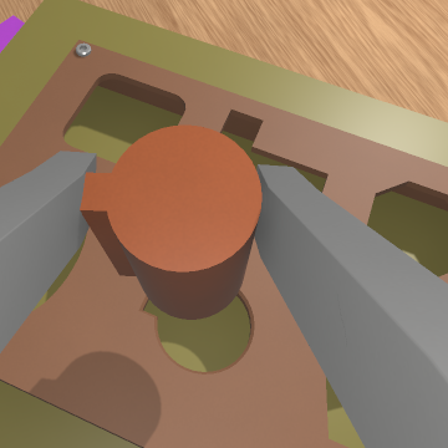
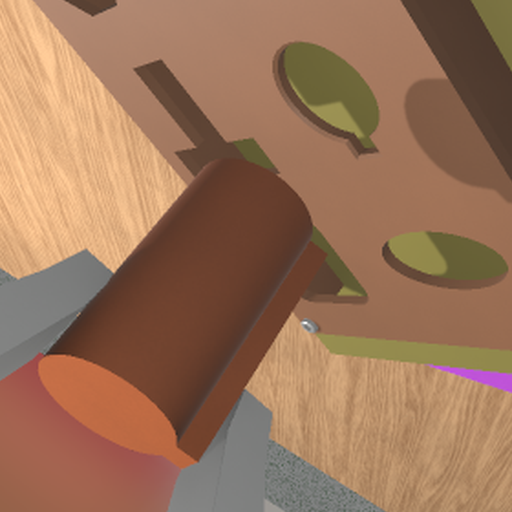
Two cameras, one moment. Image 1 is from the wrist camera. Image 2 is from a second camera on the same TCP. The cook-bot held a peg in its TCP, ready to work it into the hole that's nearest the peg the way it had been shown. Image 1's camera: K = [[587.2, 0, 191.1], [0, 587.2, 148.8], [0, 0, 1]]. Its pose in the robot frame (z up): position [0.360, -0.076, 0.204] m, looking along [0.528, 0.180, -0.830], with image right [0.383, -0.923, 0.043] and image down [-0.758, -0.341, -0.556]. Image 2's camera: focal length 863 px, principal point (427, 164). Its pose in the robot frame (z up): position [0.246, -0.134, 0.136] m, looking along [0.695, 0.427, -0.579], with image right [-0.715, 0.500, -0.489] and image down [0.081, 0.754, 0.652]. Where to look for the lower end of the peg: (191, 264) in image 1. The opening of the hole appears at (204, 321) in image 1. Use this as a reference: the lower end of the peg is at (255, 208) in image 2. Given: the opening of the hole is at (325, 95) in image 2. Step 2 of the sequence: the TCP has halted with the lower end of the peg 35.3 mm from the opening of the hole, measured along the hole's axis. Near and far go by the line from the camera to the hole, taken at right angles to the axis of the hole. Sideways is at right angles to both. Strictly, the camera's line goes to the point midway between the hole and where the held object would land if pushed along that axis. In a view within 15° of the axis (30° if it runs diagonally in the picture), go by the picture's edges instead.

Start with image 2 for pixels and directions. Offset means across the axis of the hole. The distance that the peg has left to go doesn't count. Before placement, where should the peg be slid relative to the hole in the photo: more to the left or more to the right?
It should be slid more to the left.
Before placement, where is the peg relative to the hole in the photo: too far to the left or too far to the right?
It's too far to the right.
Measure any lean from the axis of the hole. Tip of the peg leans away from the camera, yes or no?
Yes
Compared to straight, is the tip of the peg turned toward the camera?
No
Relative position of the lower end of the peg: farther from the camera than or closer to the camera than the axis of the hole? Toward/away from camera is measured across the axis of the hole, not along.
Farther
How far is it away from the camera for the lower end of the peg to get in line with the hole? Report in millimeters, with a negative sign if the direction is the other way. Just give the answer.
-6.0
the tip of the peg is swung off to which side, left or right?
left
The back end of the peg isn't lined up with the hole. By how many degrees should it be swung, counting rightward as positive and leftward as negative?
-4°
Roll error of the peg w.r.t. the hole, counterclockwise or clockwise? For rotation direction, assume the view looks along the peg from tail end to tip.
Counterclockwise
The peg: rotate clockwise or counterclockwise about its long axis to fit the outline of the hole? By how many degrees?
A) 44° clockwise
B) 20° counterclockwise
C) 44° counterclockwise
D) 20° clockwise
D
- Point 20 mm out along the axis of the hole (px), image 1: (208, 302)
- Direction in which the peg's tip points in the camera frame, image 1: [0.03, 0.42, 0.91]
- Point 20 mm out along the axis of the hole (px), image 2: (281, 143)
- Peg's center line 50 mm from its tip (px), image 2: (135, 368)
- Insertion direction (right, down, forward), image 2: [0.49, -0.65, 0.58]
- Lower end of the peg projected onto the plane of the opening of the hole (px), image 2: (333, 119)
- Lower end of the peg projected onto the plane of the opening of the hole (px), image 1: (187, 304)
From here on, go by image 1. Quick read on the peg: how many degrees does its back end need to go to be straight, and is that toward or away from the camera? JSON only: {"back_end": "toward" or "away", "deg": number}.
{"back_end": "away", "deg": 10}
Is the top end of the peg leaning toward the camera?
Yes
